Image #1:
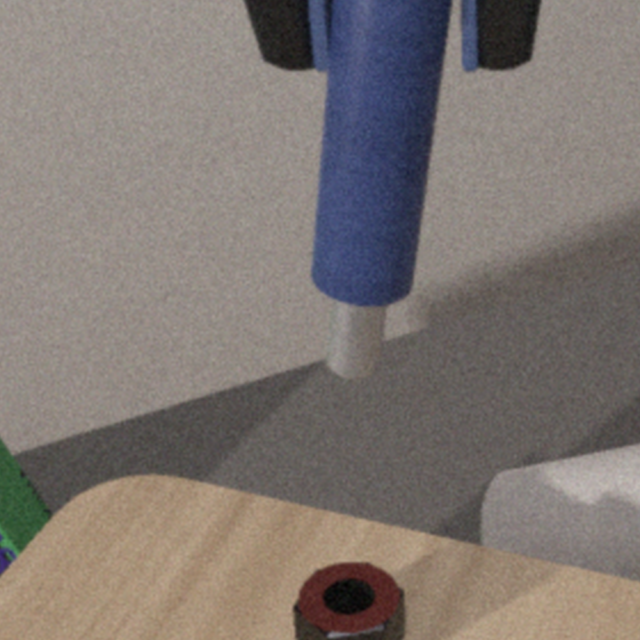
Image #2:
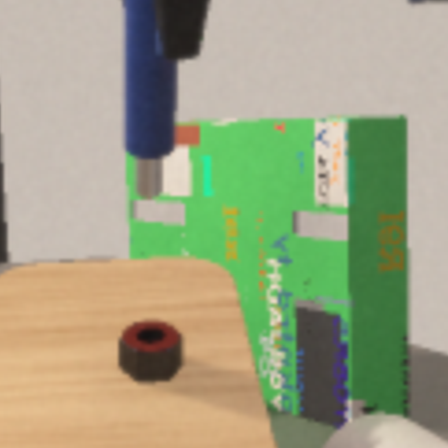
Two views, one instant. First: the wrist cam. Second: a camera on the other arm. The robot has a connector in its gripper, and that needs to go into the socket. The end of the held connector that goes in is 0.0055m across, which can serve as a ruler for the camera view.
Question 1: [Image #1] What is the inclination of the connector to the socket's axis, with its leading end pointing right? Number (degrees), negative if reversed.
-7
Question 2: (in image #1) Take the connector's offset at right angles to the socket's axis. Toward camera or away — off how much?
0.9 mm toward the camera.
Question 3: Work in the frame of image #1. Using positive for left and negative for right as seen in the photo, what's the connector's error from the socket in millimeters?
-1.5 mm
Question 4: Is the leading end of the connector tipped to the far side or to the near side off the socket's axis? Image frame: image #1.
far side
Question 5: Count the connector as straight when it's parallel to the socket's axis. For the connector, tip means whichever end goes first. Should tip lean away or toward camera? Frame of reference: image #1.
toward
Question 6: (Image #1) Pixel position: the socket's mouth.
(349, 596)
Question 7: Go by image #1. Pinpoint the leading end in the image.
(352, 368)
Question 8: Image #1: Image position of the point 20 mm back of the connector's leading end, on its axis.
(371, 196)
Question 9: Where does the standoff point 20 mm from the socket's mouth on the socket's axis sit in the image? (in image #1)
(342, 466)
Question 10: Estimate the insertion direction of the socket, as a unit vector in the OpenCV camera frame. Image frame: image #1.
[-0.05, 0.79, 0.61]
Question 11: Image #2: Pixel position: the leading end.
(148, 193)
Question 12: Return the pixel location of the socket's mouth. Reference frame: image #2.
(150, 335)
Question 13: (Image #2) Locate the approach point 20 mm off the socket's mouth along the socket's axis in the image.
(149, 250)
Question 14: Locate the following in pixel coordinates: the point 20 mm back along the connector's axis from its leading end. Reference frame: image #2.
(150, 103)
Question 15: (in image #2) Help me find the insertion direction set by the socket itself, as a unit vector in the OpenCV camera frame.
[0.00, 0.80, 0.60]
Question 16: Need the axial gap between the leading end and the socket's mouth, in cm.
3.36
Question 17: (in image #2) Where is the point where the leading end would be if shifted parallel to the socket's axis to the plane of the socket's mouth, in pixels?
(150, 340)
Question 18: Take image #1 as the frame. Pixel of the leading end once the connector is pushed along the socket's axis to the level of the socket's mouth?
(362, 601)
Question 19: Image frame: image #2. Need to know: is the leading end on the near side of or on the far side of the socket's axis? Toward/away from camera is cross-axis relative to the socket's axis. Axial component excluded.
near side
